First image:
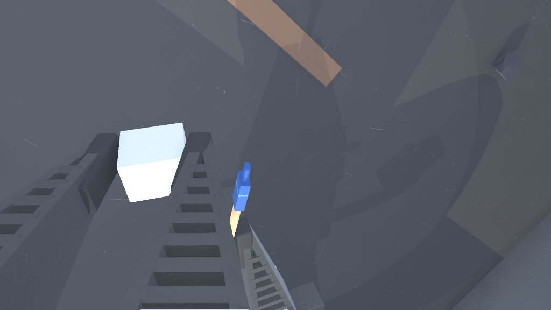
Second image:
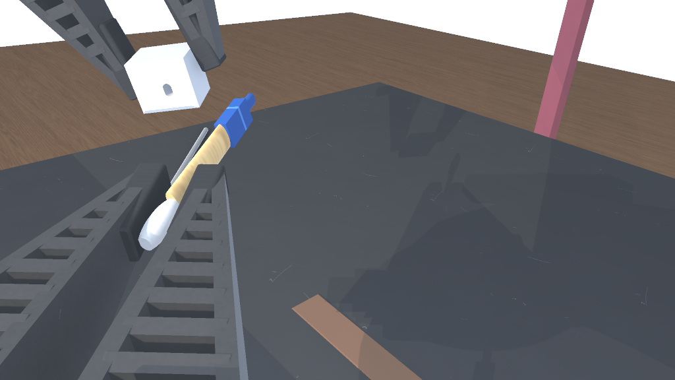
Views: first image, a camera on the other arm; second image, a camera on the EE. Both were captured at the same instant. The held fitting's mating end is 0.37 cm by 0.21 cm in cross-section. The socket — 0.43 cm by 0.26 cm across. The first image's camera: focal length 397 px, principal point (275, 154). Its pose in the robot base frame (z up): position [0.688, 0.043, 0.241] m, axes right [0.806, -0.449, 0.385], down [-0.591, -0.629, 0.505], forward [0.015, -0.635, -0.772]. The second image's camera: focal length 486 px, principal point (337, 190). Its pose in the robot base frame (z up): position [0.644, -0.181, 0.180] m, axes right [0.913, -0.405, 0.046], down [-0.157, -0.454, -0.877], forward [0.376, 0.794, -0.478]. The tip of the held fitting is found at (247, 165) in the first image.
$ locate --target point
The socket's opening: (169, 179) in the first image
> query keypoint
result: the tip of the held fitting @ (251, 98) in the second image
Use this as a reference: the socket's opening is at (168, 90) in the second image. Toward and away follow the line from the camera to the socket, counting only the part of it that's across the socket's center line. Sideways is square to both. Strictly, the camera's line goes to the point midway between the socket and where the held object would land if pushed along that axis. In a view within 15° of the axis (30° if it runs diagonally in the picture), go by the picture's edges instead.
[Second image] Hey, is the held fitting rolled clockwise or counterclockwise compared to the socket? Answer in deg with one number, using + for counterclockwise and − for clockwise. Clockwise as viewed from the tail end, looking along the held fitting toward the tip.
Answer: 3
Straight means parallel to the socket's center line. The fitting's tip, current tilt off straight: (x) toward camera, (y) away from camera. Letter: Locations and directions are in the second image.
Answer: x
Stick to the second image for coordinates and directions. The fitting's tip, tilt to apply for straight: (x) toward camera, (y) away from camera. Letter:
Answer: y
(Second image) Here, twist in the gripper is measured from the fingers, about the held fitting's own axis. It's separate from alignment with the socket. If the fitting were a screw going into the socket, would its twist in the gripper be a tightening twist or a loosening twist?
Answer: It would be a loosening twist of 11 degrees.
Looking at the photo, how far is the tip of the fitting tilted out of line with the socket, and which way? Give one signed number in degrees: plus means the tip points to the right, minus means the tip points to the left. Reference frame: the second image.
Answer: 8°
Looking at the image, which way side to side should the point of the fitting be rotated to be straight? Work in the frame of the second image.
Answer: Left
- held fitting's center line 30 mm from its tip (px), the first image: (234, 219)
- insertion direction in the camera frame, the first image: [-0.01, -0.74, -0.67]
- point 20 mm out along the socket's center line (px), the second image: (145, 121)
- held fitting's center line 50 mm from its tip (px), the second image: (169, 210)
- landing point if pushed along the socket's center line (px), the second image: (253, 93)
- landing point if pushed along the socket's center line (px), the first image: (247, 158)
